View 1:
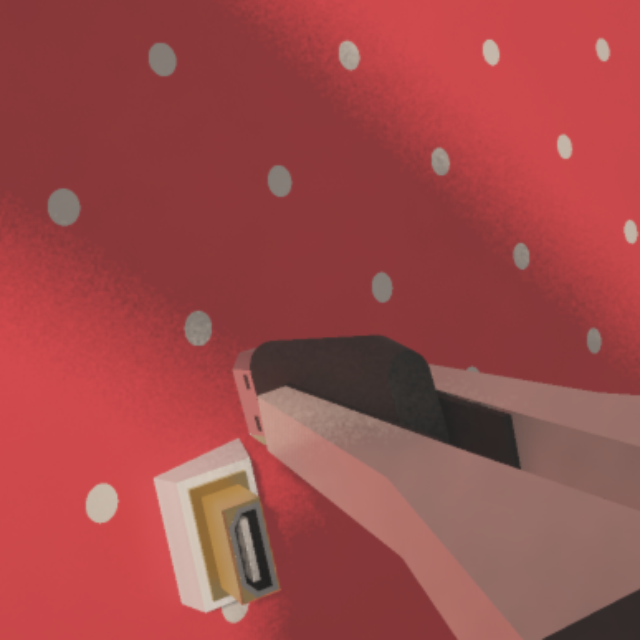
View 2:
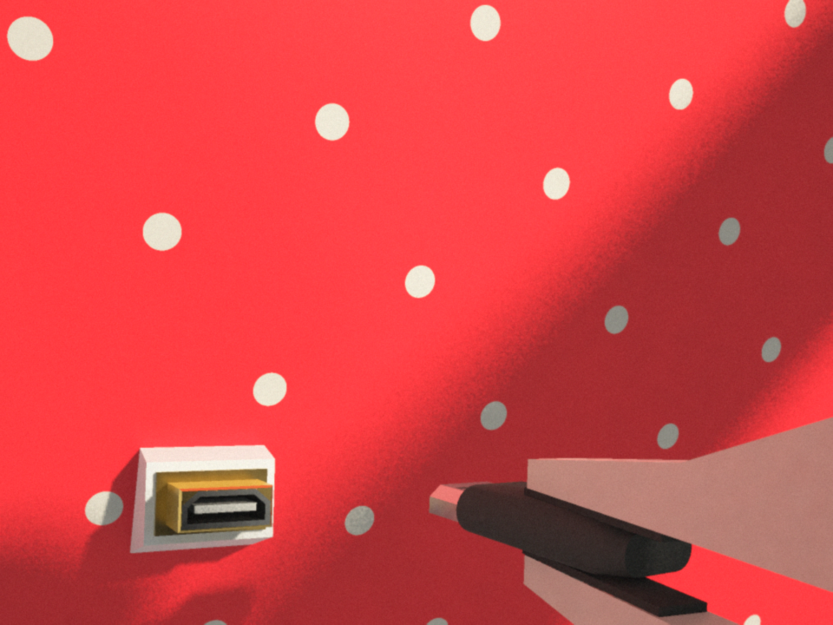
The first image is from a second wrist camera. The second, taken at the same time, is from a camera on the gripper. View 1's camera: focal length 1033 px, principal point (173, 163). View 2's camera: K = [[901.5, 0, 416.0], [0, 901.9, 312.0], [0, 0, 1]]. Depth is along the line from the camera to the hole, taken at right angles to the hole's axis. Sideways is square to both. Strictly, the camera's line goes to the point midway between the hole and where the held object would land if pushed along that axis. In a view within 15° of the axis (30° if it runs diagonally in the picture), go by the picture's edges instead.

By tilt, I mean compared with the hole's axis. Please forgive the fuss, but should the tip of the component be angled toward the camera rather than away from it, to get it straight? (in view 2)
No

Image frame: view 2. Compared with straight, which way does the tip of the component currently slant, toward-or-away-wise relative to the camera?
Toward the camera

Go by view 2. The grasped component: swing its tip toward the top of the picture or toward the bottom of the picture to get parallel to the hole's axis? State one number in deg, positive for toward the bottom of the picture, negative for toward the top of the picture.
+1

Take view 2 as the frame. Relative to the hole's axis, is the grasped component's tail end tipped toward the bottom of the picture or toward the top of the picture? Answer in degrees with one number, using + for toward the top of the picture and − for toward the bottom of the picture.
-1

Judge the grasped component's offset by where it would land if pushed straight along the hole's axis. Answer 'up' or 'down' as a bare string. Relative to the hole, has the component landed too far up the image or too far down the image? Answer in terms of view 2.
up

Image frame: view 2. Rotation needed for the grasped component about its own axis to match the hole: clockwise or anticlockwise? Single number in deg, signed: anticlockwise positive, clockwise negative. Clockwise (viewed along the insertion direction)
0

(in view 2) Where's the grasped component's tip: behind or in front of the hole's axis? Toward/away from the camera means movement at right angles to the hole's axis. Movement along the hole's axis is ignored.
Behind

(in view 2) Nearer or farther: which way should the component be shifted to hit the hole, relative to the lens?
Nearer
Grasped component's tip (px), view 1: (253, 397)
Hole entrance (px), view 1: (252, 551)
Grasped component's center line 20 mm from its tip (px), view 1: (318, 401)
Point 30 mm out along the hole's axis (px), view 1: (335, 610)
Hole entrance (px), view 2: (227, 508)
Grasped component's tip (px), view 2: (462, 496)
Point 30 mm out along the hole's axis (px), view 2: (281, 536)
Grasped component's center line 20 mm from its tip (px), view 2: (541, 518)
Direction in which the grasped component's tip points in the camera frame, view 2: [-0.55, 0.00, 0.83]
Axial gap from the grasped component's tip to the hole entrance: 26.5 mm
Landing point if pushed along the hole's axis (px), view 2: (395, 479)
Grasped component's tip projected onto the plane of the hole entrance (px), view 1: (190, 374)

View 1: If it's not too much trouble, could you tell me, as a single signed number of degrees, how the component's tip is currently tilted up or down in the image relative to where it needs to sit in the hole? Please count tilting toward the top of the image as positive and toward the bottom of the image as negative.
-7°

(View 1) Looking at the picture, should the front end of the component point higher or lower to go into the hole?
higher
